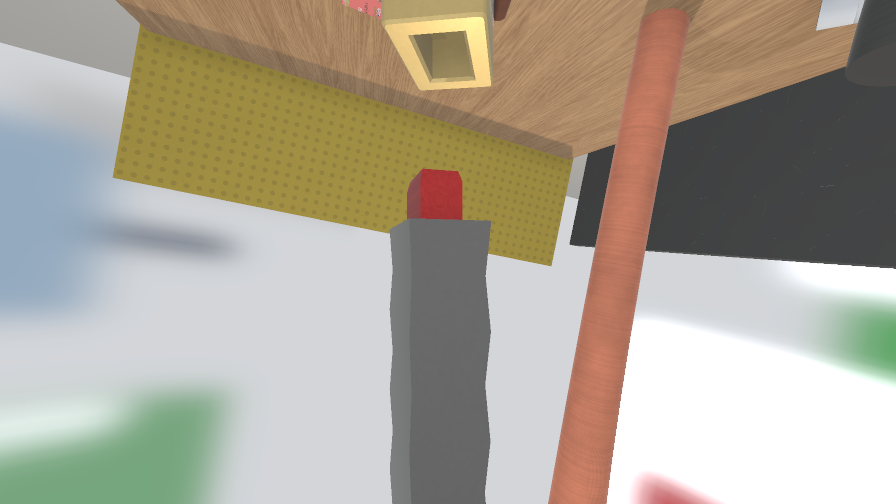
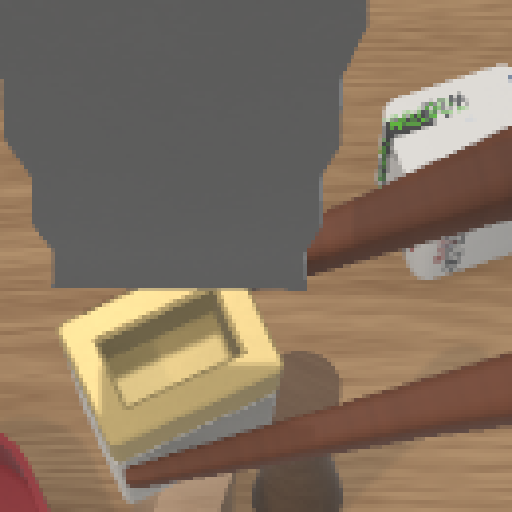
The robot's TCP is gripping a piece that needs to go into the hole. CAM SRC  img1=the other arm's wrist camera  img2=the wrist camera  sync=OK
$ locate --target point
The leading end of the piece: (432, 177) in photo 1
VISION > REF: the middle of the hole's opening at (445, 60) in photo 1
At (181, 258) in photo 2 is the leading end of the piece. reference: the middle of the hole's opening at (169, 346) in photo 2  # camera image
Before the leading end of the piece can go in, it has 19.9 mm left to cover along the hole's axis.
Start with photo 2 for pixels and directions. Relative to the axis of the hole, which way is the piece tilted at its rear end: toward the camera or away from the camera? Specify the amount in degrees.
0°
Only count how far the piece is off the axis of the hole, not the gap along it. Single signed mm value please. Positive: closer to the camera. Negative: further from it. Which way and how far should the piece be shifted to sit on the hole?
2.4
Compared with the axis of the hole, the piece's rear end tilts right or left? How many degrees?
0°
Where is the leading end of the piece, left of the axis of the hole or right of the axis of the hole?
right
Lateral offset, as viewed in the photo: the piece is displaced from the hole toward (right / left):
Right
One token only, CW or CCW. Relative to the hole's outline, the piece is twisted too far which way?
CW
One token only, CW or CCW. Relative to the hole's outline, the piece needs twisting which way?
CCW
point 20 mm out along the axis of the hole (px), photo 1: (445, 180)
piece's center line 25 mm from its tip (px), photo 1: (432, 332)
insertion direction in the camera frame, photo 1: [0.01, -1.00, -0.02]
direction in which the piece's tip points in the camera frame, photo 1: [0.00, -1.00, -0.01]
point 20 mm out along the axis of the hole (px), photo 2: (164, 284)
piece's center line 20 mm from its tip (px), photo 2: (178, 169)
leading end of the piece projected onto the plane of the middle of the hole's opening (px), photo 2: (184, 323)
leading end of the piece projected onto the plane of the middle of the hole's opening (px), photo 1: (432, 52)
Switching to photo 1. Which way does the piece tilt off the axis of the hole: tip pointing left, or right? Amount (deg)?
0°
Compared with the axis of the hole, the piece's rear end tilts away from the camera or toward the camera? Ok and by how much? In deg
0°
